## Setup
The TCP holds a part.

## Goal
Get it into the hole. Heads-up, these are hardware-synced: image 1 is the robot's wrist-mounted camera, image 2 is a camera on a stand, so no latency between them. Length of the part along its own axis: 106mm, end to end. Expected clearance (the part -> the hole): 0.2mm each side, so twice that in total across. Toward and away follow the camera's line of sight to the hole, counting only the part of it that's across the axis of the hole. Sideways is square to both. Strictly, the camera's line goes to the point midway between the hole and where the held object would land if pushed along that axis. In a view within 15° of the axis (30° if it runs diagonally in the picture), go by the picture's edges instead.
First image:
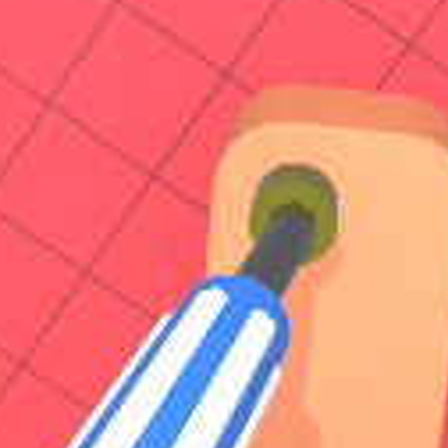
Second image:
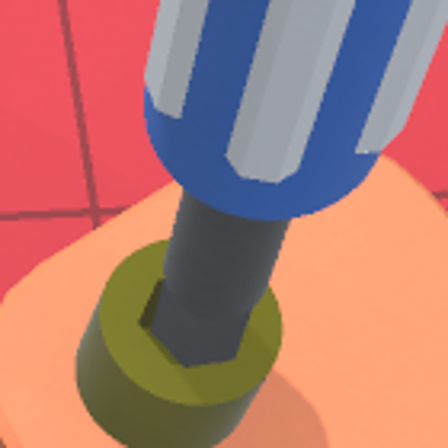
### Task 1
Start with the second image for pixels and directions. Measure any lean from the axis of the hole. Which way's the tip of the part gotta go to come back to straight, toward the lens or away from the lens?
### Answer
Toward

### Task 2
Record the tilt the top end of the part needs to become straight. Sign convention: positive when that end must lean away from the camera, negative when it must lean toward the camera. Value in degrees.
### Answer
7°

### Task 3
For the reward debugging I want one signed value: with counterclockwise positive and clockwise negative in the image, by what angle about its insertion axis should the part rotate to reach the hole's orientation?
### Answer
-5°

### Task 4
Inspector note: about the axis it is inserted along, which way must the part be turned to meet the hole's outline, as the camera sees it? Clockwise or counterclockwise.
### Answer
clockwise

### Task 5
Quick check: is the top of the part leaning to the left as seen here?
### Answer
Yes.

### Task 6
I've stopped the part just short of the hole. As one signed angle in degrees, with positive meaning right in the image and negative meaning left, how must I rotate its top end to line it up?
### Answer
4°

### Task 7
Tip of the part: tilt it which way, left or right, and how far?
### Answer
4° to the left

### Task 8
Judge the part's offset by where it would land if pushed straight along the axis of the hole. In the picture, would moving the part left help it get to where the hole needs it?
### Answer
Yes

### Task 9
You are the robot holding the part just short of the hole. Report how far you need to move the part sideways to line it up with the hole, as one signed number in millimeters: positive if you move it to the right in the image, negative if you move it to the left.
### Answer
-1 mm

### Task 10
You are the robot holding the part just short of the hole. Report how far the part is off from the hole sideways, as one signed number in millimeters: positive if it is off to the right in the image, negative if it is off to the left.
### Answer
+1 mm
